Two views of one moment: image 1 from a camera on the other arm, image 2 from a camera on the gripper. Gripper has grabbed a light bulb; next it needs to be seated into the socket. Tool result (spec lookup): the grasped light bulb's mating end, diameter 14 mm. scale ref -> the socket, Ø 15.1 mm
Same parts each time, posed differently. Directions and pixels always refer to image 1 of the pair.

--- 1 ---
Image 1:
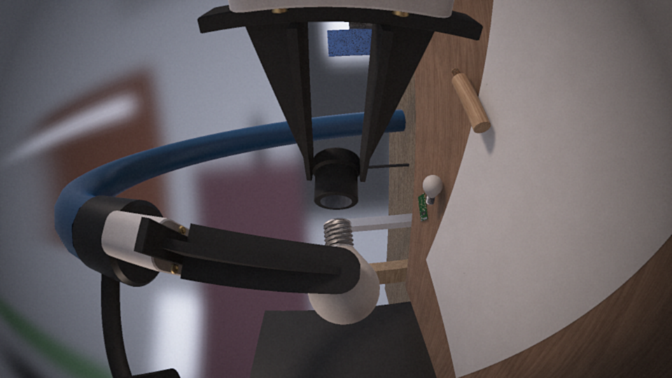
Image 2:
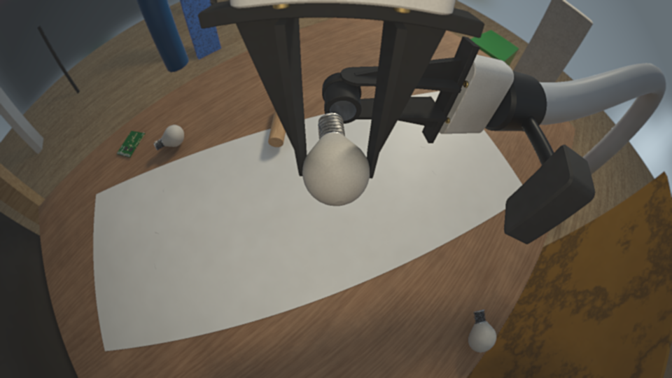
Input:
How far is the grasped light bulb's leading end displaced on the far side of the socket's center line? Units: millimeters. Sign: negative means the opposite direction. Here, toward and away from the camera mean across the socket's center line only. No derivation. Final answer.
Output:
7
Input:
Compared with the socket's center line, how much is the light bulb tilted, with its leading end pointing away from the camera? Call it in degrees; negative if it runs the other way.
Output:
5
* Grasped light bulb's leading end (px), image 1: [337, 223]
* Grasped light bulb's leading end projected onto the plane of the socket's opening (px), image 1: [337, 207]

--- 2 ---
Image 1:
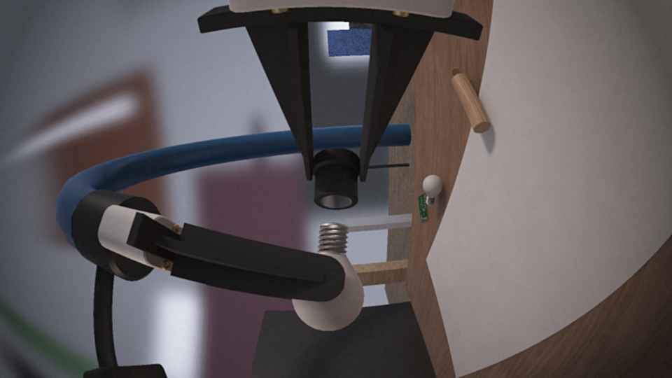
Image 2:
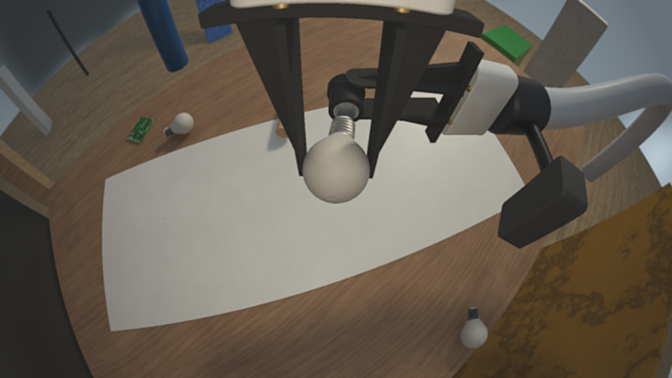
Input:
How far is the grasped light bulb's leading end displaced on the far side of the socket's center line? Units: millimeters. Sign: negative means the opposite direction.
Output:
2
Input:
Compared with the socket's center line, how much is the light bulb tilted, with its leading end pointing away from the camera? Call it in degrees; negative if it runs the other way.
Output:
-6
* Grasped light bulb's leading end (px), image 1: [334, 225]
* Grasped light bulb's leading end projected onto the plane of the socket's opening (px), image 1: [334, 203]
